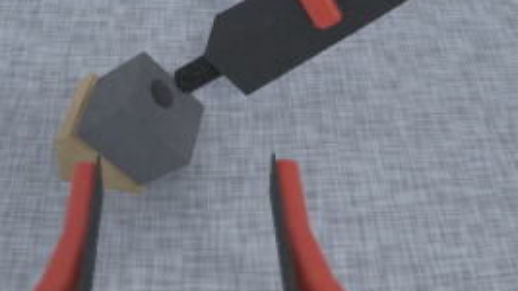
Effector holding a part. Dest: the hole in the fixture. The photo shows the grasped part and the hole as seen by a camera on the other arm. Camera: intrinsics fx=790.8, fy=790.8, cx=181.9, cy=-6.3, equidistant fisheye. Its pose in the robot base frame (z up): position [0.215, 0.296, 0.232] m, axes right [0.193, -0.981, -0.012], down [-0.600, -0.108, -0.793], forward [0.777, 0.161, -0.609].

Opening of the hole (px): (161, 93)
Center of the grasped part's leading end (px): (182, 81)
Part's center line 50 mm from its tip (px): (292, 21)
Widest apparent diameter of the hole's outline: 32 px
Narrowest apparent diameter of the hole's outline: 19 px
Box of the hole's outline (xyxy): [149, 78, 172, 108]
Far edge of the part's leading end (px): (189, 77)
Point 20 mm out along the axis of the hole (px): (202, 70)
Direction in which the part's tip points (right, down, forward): [-0.70, 0.45, 0.56]
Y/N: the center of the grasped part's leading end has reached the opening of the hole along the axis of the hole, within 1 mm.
No
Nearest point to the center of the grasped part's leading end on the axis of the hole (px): (175, 85)
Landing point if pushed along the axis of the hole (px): (168, 89)
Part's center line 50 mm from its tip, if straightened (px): (294, 19)
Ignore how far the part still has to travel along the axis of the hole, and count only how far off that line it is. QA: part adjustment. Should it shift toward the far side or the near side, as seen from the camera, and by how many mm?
Near side, 5.0 mm
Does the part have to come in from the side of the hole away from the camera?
Yes
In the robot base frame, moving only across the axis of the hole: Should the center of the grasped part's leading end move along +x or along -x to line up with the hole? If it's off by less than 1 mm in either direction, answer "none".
-x
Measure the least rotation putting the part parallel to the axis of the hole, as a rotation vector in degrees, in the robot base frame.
[1, 1, 1]
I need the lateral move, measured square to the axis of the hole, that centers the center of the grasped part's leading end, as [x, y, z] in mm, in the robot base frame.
[-4.3, 1.7, 1.9]
